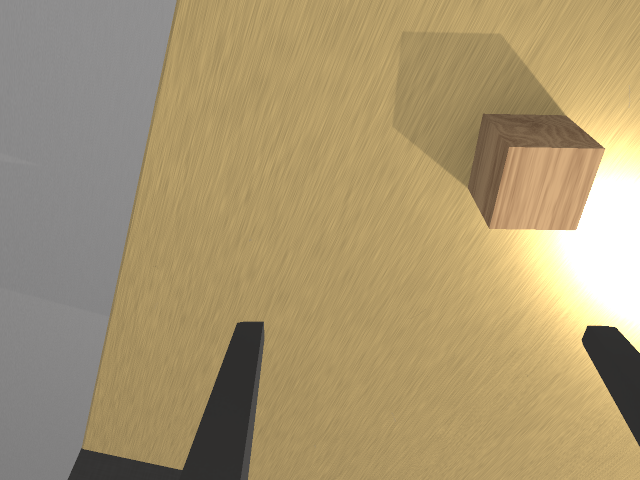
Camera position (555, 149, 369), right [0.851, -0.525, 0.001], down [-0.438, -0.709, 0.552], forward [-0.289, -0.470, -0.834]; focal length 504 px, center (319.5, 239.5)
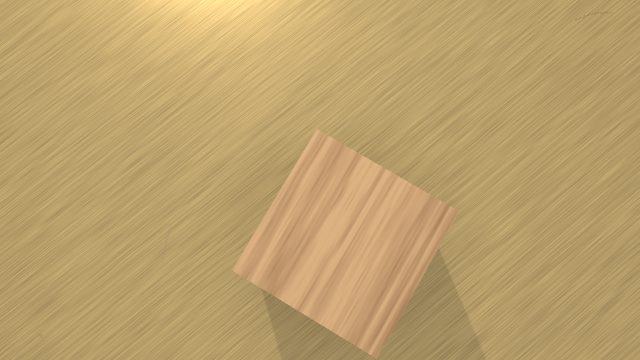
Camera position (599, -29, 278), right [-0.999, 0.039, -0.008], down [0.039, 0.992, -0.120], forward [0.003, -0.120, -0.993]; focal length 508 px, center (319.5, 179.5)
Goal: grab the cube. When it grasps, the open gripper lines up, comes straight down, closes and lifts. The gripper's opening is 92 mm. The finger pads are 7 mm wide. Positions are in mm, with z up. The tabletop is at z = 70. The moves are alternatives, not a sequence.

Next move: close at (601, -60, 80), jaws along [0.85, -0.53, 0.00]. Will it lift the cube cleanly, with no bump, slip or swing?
No

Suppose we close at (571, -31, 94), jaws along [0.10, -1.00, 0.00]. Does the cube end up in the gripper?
No.

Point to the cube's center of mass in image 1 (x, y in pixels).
(528, 170)
